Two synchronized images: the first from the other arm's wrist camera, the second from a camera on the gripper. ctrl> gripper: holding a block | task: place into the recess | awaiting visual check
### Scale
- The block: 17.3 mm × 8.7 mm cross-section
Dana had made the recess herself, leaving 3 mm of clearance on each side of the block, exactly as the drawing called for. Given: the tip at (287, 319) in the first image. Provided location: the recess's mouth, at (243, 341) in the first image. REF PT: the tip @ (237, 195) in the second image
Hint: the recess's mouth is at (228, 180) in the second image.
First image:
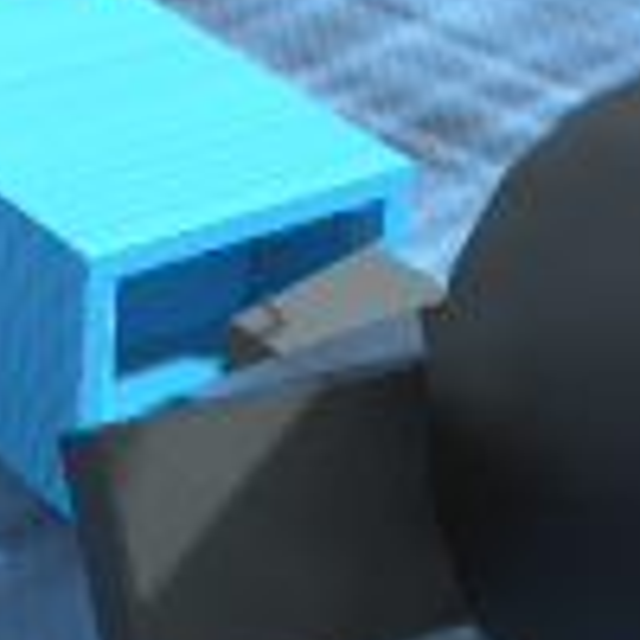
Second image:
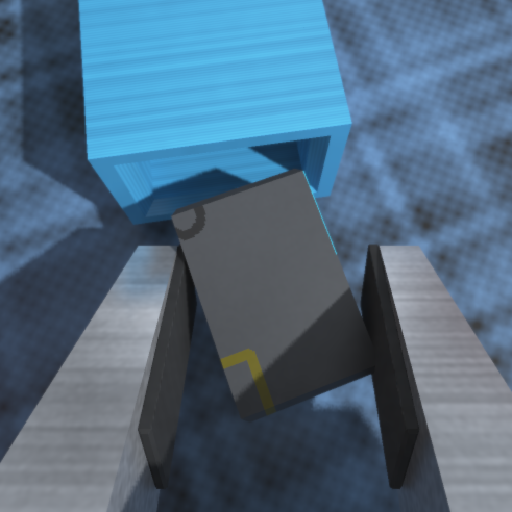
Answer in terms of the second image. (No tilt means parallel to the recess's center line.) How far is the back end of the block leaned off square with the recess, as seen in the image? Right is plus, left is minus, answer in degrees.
11.2°
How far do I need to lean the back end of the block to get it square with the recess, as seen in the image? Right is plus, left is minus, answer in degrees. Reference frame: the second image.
-11.2°
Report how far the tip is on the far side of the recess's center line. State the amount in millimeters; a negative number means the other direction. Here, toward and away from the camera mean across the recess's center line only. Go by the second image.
-4
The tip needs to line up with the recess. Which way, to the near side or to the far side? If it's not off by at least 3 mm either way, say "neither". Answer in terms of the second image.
far side
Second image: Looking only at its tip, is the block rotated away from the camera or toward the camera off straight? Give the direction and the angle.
Toward the camera, 8.1°
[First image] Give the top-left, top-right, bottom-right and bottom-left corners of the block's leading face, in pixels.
(229, 318), (359, 248), (341, 320), (213, 392)
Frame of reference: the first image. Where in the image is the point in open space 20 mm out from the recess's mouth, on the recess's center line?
(406, 459)
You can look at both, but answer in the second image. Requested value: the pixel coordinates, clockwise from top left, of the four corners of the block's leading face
(176, 209), (294, 168), (290, 183), (183, 220)
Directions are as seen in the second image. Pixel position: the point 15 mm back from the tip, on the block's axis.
(276, 303)
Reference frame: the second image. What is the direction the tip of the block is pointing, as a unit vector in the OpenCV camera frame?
[-0.35, -0.92, 0.17]
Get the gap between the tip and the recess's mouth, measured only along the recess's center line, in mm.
4
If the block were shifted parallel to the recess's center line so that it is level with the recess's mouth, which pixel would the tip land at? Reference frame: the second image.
(232, 168)
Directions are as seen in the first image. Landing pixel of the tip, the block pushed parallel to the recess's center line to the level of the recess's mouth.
(256, 297)
